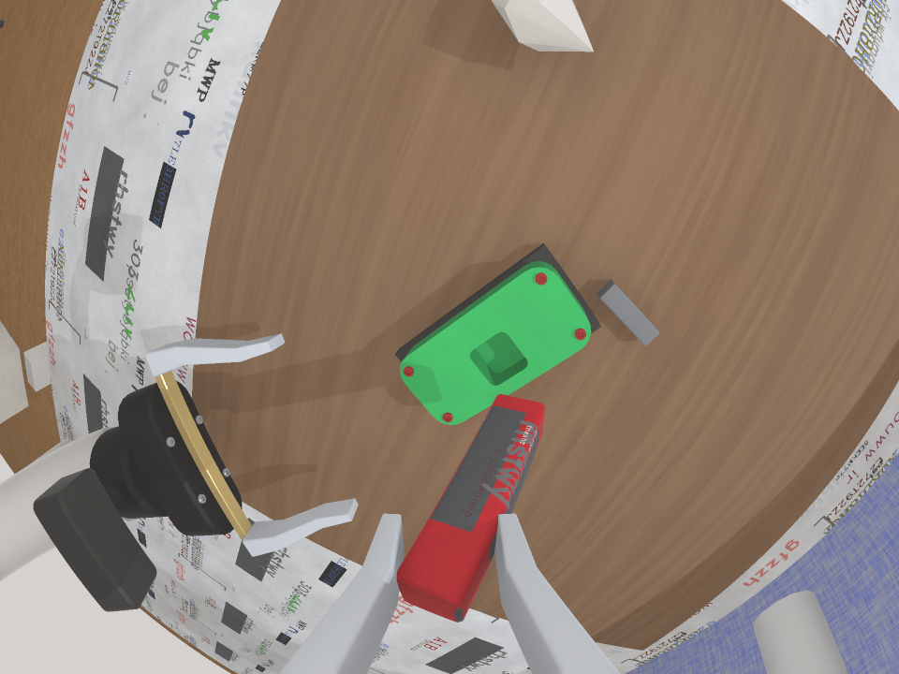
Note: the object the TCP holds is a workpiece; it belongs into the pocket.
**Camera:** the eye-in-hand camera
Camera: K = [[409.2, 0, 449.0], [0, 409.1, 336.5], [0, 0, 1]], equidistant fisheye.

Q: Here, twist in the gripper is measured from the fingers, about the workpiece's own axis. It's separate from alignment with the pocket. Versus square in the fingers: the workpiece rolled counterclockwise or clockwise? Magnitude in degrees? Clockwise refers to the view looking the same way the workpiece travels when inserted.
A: counterclockwise, 4°

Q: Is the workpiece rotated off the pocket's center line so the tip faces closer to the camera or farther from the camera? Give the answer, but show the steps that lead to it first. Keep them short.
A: If it were straight, the workpiece would be seen about 31° from end-on
It's seen about 45° from end-on
Its back end leans 45 - 31 = 14° farther from the camera, so its tip points closer to the camera
So: closer

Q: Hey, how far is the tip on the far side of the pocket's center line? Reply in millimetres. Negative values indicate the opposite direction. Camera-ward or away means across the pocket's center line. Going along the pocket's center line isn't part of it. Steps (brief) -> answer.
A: Tip at [520, 415], pocket at [498, 359]
Gap along the axis ≈ 32.2 mm
Pushed straight in, it lands at [522, 373]
Its miss has a component of 10.8 px farther from the camera
Scale that way ≈ 2.33 px/mm
Offset = 10.8 / 2.33 = 4.6 mm
So: 4.6

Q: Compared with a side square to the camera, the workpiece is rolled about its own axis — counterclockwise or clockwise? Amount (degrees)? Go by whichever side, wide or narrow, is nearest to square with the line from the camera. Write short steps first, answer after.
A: Across its tip, its midline runs from [498, 410] to [541, 420]
Square to the camera, that would run from [499, 406] to [540, 424]
So it's rolled about 15° counterclockwise
So: counterclockwise, 15°

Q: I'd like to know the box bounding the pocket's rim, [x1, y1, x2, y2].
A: [466, 329, 530, 388]

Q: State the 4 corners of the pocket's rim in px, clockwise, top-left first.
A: [466, 354], [503, 329], [530, 364], [493, 388]

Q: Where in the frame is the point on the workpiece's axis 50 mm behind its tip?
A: [458, 545]

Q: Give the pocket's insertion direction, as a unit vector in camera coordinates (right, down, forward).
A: [0.19, -0.34, 0.92]

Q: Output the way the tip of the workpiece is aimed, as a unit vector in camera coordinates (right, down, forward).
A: [0.41, -0.51, 0.75]

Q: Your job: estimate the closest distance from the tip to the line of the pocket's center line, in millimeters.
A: 11.1 mm
